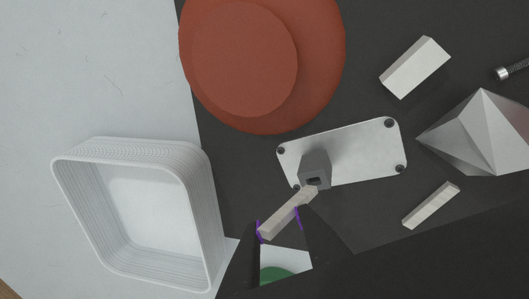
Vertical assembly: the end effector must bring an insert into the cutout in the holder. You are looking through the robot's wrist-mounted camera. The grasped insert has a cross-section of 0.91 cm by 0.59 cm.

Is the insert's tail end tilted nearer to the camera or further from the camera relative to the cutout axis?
Further
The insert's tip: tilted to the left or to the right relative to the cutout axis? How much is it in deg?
Right, 26°
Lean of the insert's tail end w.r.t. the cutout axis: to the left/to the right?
Left
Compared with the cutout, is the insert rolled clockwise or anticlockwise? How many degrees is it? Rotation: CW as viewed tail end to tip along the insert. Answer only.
Clockwise, 2°
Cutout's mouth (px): x=313, y=181
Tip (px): x=311, y=189
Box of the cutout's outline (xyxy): [305, 176, 322, 187]
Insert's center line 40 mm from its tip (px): x=273, y=225
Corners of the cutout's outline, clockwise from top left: x=305, y=179, x=319, y=176, x=322, y=184, x=308, y=187
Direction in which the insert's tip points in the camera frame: [0.66, -0.42, 0.62]
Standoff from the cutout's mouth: 9.7 mm
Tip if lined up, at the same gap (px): x=312, y=190
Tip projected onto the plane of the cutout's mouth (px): x=313, y=180
